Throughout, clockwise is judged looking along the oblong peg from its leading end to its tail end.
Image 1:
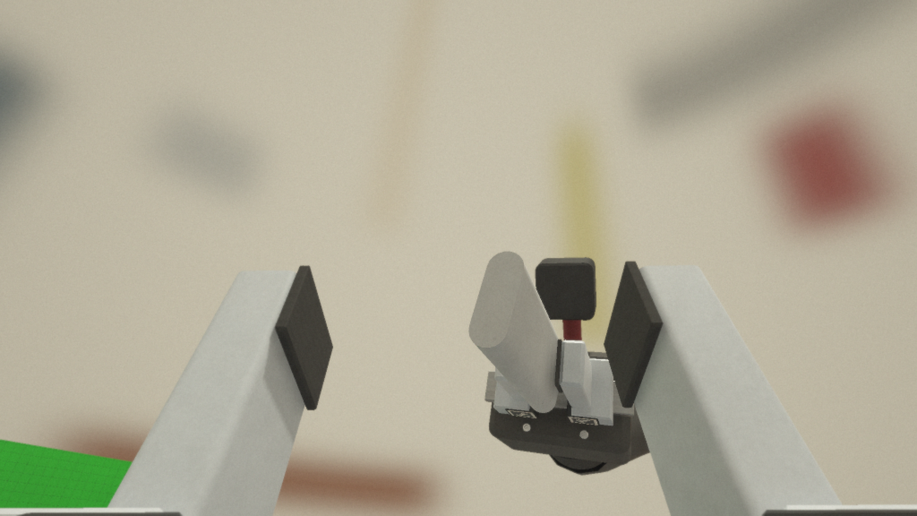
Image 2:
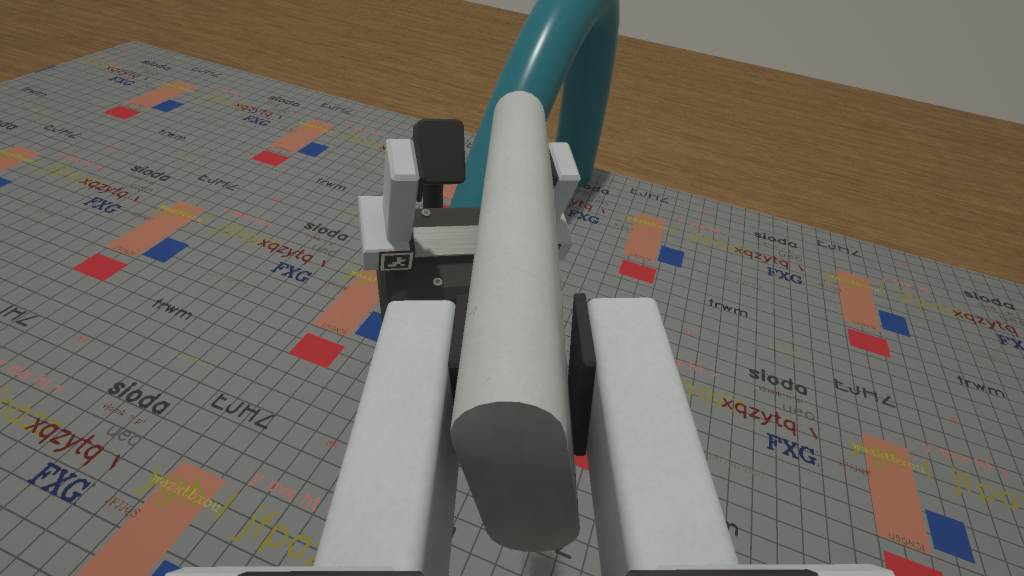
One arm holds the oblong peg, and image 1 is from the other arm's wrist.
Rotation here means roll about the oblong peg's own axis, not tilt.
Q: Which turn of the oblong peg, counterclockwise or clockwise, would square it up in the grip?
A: counterclockwise
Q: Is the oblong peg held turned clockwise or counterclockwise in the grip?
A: clockwise
